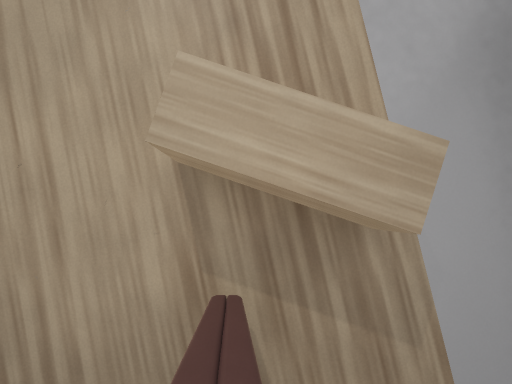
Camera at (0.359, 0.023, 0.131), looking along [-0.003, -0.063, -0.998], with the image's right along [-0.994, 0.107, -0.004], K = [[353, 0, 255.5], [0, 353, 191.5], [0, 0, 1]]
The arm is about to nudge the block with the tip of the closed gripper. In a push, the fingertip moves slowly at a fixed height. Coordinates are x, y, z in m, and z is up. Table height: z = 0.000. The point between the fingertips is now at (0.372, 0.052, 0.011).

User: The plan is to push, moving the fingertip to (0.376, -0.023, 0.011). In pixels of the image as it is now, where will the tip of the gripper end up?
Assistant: (194, 85)

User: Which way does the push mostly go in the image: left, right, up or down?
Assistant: up

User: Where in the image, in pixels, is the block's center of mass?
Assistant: (290, 153)

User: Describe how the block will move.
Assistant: It slides, and turns clockwise by about 30° (seen from above).
